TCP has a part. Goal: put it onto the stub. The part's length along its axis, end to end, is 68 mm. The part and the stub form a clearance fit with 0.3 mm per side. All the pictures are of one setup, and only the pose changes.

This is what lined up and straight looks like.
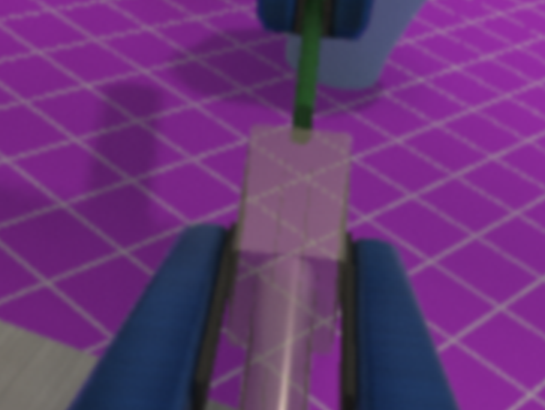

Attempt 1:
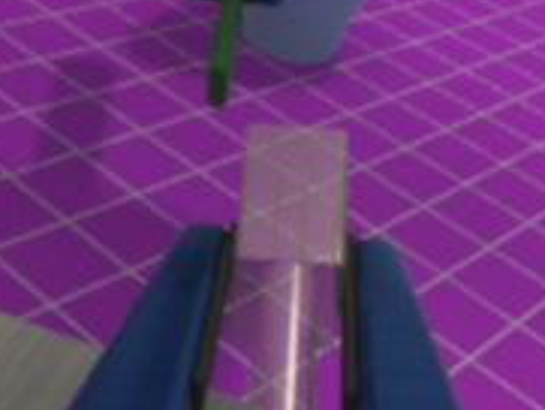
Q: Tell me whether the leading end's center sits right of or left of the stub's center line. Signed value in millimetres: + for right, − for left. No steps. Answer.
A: +10.2
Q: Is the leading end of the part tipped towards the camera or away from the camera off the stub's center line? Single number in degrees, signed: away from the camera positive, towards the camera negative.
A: -3
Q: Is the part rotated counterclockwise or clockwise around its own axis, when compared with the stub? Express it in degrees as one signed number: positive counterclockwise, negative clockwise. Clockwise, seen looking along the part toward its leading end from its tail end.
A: 0
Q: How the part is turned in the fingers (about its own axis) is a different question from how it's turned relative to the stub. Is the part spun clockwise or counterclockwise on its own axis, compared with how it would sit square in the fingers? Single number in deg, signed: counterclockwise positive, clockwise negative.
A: 0
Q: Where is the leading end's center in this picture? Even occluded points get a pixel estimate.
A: (293, 171)
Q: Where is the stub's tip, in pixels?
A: (216, 88)
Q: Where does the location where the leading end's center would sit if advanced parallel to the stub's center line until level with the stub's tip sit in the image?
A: (300, 97)
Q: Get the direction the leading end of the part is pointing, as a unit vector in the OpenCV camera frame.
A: [0.00, -0.67, 0.74]

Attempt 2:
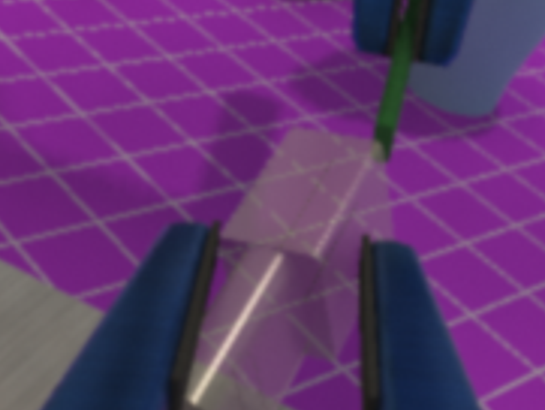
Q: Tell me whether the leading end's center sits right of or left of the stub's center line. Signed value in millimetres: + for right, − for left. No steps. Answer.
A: -3.2
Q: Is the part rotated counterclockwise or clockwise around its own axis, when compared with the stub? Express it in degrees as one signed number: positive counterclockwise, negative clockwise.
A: +11
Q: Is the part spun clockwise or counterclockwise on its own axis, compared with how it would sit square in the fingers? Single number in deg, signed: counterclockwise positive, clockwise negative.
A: +13
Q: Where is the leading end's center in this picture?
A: (343, 184)
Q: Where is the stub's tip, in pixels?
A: (382, 144)
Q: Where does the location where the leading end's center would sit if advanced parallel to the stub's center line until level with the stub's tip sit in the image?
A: (362, 114)
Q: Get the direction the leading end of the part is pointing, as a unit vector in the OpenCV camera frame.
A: [0.36, -0.55, 0.76]

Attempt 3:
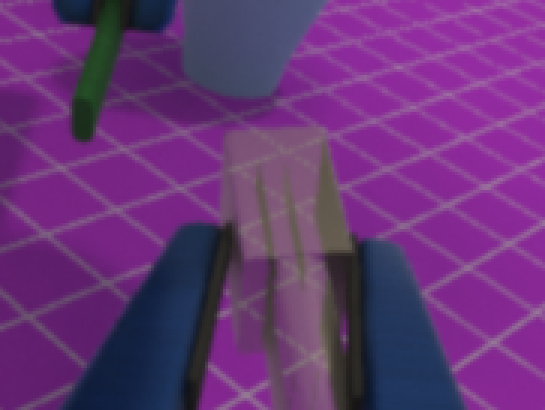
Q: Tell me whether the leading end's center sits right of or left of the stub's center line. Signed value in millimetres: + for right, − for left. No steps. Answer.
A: +21.8
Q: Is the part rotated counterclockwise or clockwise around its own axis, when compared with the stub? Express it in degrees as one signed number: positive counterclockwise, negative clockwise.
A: 0
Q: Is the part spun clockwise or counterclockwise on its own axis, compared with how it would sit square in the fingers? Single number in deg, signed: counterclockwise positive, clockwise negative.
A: 0
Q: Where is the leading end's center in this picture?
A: (270, 174)
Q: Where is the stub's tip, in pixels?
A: (82, 120)
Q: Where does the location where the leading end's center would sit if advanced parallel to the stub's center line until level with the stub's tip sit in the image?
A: (271, 165)
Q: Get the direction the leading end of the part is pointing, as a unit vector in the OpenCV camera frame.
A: [-0.19, -0.63, 0.75]

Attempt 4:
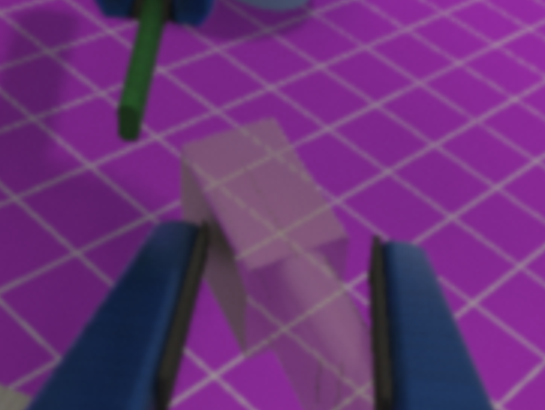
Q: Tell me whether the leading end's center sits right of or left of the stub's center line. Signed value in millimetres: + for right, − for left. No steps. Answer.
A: +12.1
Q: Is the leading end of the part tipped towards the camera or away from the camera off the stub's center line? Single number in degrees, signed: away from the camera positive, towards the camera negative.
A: +10
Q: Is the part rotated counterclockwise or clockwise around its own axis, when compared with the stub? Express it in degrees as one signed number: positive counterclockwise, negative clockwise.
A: 0
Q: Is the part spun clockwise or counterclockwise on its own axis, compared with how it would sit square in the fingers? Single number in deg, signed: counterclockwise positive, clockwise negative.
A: +1
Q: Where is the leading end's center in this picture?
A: (226, 176)
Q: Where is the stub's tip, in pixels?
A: (128, 124)
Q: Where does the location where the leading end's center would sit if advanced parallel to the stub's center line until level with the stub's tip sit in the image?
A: (233, 135)
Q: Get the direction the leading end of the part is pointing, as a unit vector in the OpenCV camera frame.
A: [-0.46, -0.61, 0.64]

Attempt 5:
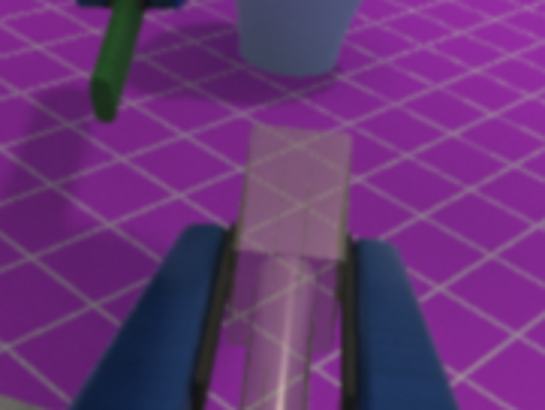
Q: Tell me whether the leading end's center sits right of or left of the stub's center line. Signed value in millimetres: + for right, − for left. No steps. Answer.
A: +22.9
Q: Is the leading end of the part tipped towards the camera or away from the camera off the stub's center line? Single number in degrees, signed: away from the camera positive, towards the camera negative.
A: 0
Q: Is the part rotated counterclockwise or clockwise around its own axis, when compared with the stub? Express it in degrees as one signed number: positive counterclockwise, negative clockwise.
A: -7
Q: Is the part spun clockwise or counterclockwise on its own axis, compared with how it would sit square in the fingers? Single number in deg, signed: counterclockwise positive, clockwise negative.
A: -1
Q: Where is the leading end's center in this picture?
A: (296, 175)
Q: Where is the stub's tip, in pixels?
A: (102, 101)
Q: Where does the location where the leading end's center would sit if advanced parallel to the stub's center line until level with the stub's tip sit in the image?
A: (298, 161)
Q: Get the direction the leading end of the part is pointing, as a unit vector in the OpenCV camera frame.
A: [0.03, -0.62, 0.78]

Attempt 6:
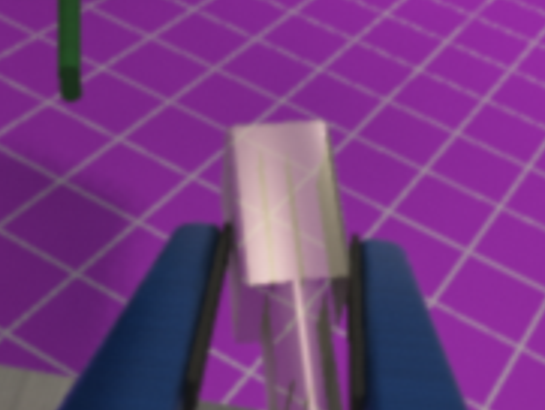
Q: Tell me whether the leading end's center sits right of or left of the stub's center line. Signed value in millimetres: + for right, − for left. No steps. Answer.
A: +22.0
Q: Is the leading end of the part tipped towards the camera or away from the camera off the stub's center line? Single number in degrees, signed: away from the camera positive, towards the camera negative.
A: -6
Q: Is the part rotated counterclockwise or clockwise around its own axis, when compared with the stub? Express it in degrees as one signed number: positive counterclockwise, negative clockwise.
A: 0
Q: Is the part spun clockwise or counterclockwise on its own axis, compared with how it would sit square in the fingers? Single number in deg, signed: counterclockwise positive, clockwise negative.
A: -2
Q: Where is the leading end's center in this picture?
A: (272, 157)
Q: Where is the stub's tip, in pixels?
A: (69, 84)
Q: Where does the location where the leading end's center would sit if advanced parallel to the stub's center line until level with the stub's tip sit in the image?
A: (260, 73)
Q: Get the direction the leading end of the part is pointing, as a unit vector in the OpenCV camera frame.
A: [-0.15, -0.81, 0.57]

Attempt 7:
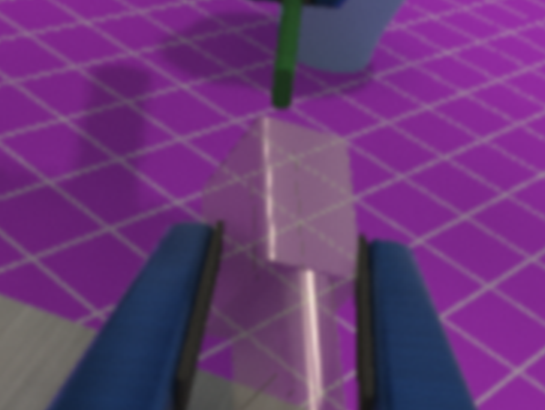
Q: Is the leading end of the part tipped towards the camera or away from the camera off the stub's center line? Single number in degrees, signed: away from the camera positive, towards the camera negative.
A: -8
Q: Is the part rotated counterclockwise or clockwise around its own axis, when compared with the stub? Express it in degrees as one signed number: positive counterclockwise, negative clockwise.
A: -24
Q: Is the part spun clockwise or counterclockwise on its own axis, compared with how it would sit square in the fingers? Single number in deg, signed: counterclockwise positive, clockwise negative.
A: -25
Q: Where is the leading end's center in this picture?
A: (273, 164)
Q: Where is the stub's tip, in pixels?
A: (282, 89)
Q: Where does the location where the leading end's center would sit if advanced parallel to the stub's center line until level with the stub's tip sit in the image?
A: (280, 101)
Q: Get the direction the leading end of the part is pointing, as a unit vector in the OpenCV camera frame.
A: [-0.10, -0.73, 0.68]
